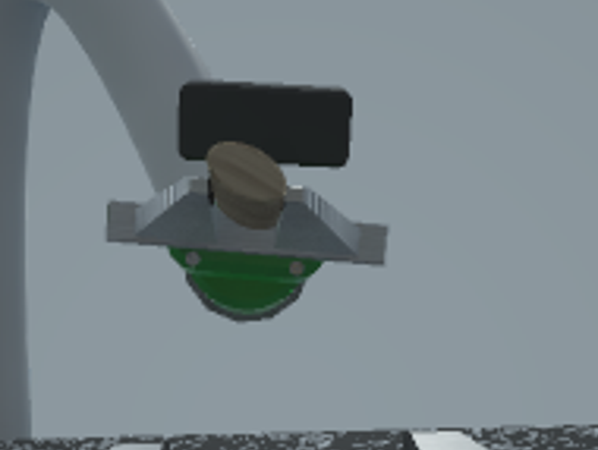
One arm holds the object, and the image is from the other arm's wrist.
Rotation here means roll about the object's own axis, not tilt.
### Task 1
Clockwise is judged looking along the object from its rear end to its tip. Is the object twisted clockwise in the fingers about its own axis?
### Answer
no
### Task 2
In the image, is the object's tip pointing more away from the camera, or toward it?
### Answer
toward
